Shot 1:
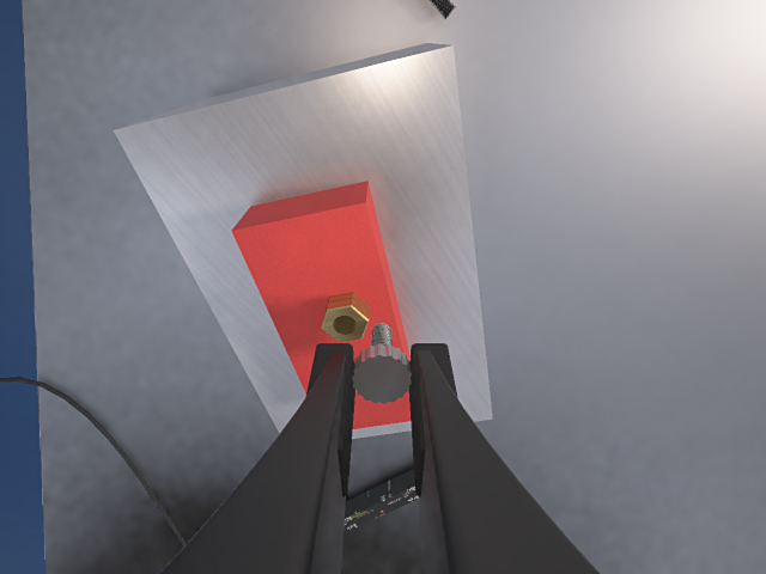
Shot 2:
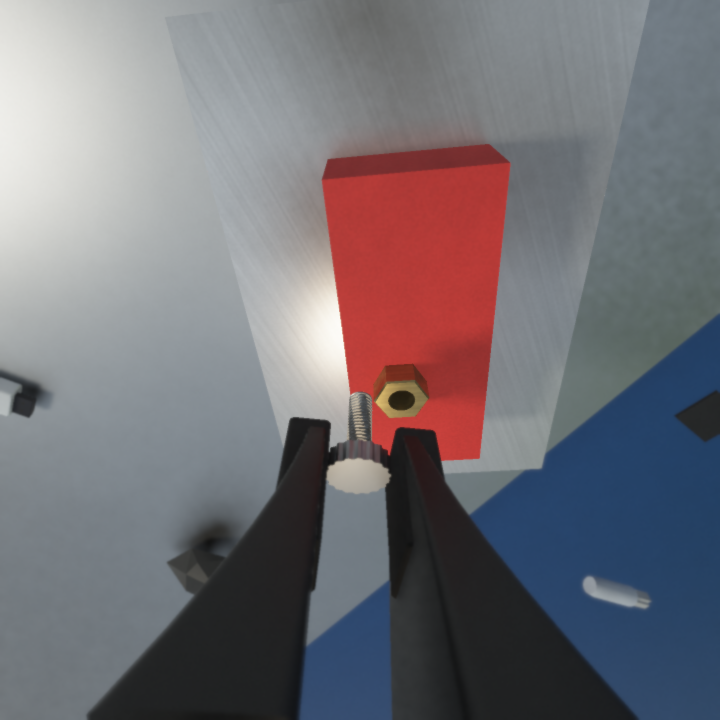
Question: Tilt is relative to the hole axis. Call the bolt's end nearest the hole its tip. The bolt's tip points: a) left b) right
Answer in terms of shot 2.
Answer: b

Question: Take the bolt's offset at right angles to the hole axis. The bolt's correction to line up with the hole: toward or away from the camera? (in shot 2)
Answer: Away

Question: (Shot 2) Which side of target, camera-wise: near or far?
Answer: Near.

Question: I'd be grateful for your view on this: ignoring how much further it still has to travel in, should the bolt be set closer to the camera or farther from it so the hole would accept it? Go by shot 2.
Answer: farther

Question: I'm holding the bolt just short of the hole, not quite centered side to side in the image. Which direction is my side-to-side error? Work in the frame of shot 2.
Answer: Leftward.

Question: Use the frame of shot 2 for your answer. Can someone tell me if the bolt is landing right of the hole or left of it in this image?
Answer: It's landing left of it.

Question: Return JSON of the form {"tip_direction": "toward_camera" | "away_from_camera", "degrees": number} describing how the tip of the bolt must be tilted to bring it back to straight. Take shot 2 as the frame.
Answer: {"tip_direction": "away_from_camera", "degrees": 7.5}

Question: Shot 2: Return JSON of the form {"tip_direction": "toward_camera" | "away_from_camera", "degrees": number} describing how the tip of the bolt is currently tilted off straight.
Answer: {"tip_direction": "toward_camera", "degrees": 7.5}

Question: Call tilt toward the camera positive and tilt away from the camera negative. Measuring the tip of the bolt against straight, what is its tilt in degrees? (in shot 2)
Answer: +7.5°
